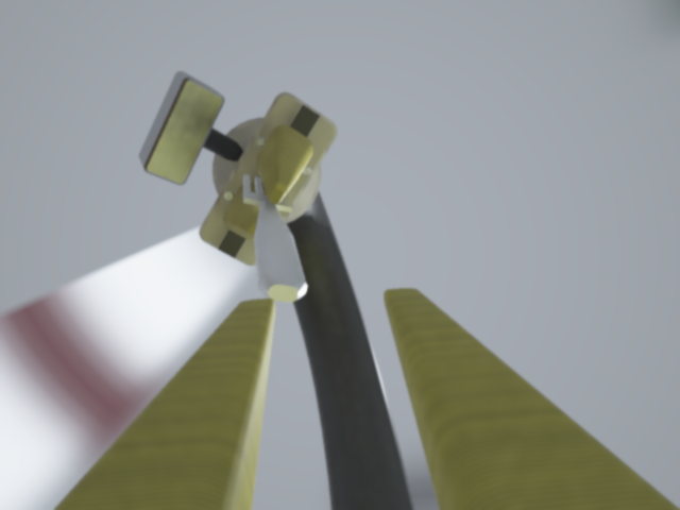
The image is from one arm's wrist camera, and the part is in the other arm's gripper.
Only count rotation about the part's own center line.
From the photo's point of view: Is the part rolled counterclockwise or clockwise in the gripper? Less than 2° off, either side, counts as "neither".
Counterclockwise
